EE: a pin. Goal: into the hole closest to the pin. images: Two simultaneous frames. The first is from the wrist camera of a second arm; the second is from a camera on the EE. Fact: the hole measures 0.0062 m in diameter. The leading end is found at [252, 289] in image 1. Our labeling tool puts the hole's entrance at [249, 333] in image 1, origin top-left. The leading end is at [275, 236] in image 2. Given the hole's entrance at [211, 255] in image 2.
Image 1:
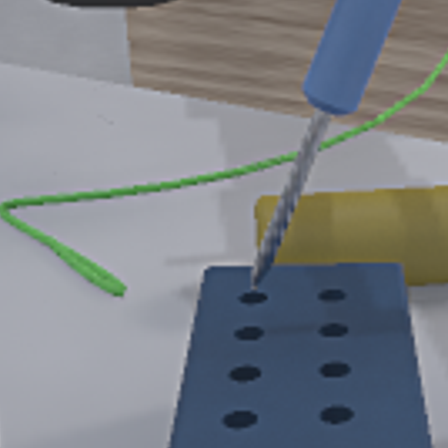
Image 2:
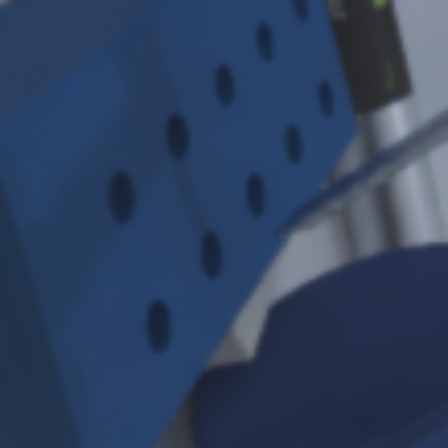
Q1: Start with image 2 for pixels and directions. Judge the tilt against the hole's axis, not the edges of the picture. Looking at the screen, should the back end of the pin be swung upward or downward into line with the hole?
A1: downward

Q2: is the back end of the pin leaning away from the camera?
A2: no

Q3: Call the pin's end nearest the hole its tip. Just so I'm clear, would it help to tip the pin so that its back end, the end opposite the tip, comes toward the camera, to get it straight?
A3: No

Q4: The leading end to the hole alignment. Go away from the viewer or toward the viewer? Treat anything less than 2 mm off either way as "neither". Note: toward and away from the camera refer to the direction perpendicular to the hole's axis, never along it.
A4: neither
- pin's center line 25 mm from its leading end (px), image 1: [298, 176]
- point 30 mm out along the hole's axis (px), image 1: [241, 193]
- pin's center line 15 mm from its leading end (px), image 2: [362, 180]
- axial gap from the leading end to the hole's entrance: 9 mm
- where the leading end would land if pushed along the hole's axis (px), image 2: [207, 249]
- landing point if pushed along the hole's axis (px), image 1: [255, 332]

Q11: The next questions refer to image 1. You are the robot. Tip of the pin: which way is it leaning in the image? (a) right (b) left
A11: b

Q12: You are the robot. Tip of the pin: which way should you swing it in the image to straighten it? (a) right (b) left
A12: a
